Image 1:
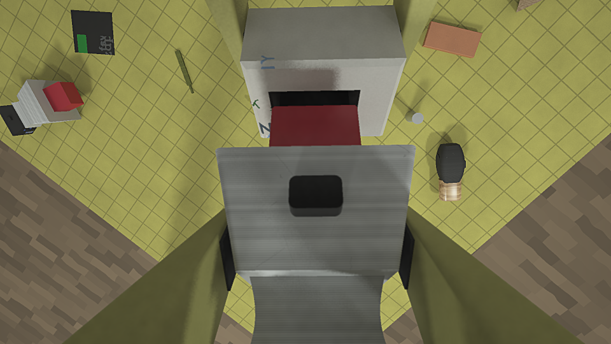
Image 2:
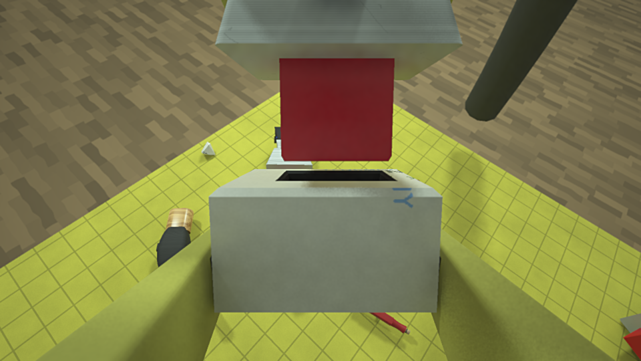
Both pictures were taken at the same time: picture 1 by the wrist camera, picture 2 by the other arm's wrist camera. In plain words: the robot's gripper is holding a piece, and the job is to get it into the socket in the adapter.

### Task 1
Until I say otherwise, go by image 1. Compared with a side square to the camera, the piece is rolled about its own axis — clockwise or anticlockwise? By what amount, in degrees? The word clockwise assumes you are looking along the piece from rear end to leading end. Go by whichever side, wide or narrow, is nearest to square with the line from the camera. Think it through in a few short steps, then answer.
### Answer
Across its leading end, its midline runs from [277, 124] to [351, 122]
Square to the camera, that would run from [277, 124] to [351, 122]
So it's rolled about 0°
Final answer: 0°
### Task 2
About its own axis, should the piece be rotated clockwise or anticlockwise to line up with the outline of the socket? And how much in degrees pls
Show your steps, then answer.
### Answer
Across its leading end, its midline runs from [277, 124] to [351, 122]
Matched to the socket, that would run from [277, 124] to [351, 122]
So it's rolled about 0°
Final answer: 0°
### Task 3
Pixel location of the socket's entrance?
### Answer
[314, 112]
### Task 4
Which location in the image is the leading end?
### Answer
[314, 123]
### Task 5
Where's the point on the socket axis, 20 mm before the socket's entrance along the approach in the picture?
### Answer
[315, 153]
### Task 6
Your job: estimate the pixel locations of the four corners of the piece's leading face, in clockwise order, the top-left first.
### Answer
[274, 106], [354, 105], [349, 138], [280, 139]
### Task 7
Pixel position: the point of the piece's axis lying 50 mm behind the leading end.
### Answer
[316, 247]
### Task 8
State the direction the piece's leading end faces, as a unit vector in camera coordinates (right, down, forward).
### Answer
[0.00, -0.87, 0.50]
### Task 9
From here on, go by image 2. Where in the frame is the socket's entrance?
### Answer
[335, 175]
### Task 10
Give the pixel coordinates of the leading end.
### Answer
[335, 158]
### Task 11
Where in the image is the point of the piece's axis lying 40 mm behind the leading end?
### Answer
[335, 26]
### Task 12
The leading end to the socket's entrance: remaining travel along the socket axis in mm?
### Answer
5.4 mm
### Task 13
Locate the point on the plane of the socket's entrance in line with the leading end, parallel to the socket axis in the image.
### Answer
[335, 175]
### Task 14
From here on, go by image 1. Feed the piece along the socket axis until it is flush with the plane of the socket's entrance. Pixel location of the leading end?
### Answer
[314, 112]
